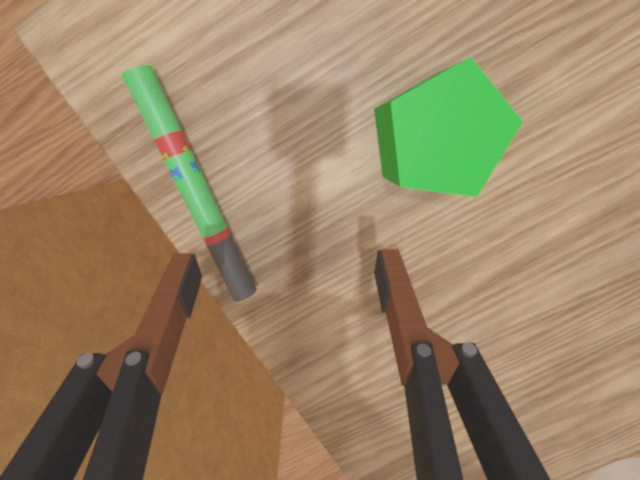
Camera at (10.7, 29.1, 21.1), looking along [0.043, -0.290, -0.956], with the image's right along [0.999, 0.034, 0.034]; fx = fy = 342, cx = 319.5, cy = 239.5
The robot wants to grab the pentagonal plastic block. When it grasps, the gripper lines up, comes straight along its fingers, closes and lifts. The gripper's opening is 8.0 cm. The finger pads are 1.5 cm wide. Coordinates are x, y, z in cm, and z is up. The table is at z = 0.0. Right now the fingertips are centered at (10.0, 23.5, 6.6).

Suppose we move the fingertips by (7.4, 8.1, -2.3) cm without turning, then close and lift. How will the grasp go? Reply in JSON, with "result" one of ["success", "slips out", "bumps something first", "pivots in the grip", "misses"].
{"result": "slips out"}

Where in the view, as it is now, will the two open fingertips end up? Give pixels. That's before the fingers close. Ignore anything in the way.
(366, 83) and (539, 82)
